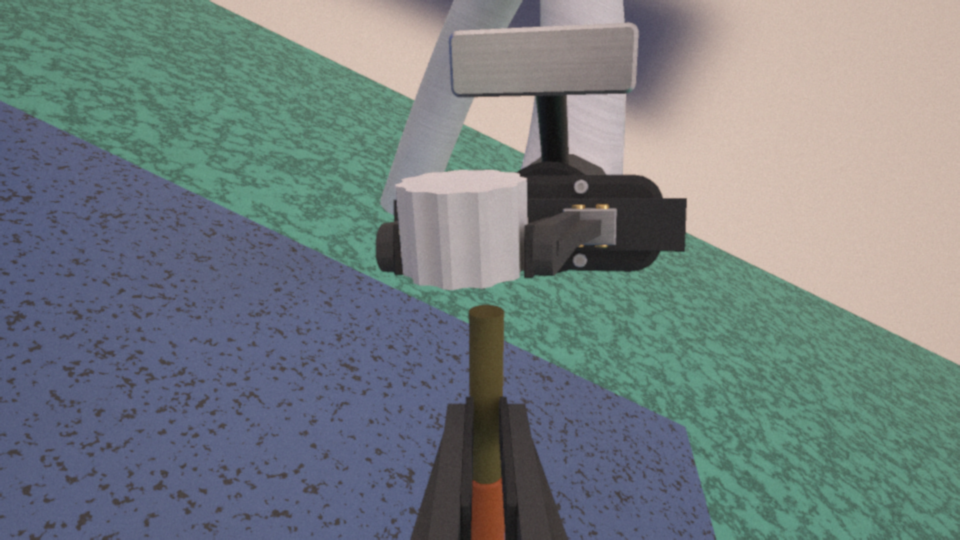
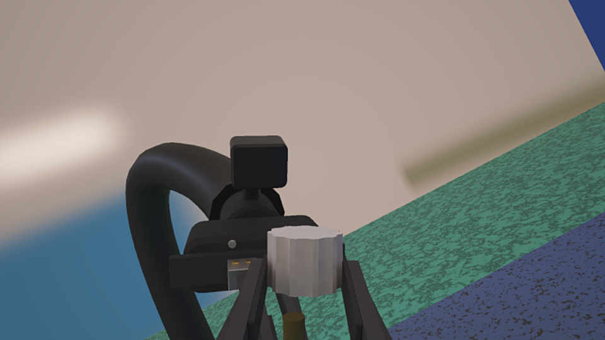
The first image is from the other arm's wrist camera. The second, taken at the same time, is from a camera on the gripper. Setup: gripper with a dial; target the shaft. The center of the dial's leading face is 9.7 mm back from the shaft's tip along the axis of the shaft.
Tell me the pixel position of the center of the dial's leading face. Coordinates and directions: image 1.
[465, 267]

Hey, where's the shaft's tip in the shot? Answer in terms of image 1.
[486, 311]

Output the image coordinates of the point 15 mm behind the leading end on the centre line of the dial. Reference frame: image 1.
[461, 191]

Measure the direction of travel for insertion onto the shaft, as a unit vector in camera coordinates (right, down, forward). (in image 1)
[0.00, 0.95, 0.32]

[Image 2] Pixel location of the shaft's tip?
[293, 316]

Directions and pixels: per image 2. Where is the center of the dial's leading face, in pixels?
[304, 284]

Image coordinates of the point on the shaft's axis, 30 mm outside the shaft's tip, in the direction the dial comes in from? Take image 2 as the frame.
[290, 223]

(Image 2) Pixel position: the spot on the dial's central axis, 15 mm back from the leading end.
[305, 238]

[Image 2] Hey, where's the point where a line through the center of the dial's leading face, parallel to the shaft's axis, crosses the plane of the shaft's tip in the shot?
[305, 313]

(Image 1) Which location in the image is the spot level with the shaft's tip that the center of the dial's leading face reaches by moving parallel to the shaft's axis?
[466, 313]

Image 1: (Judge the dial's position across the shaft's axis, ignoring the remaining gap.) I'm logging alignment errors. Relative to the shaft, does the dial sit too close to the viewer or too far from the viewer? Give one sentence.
It sits too close to the viewer.

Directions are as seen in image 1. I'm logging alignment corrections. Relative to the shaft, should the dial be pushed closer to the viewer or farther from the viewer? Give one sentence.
It should be pushed farther from the viewer.

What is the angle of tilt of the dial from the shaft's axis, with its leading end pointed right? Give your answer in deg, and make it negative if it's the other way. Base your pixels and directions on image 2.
-2.2
